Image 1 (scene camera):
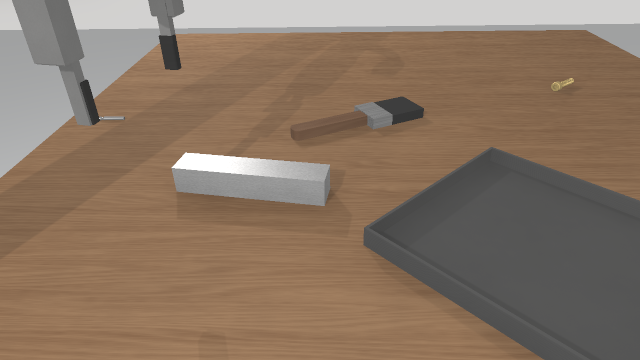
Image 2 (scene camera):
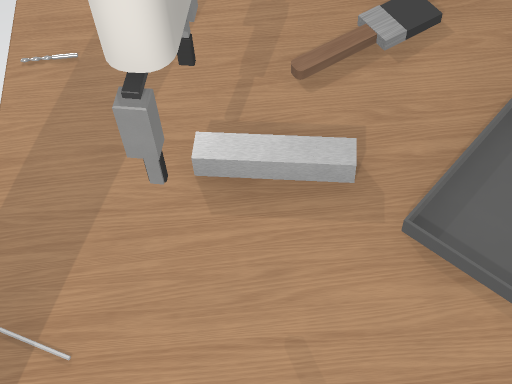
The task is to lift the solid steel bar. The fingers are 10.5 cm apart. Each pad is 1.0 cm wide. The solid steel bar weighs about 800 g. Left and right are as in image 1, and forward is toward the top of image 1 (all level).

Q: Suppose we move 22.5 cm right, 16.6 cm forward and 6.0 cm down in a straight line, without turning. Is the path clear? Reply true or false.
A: true
